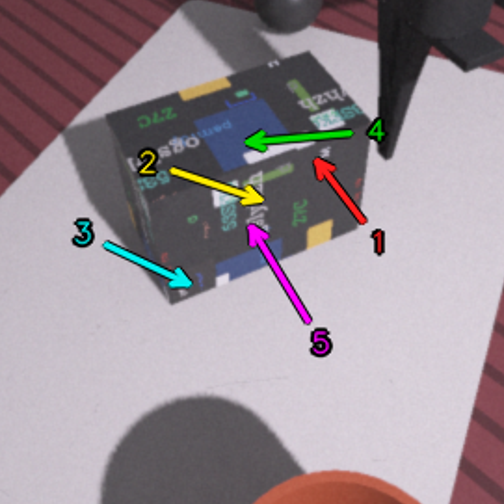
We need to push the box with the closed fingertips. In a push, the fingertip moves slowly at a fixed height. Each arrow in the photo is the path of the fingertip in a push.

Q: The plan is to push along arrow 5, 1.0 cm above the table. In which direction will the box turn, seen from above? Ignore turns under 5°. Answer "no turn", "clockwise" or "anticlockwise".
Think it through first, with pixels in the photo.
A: The push goes from [308, 320] to [251, 227].
In the photo, it goes mostly up.
The center of mass is at [241, 175]. Projected to the push's height, it's at [243, 214].
The push's line passes through the center of mass.
Pushing up, through the center of mass, slides it with almost no turn.
Answer: no turn
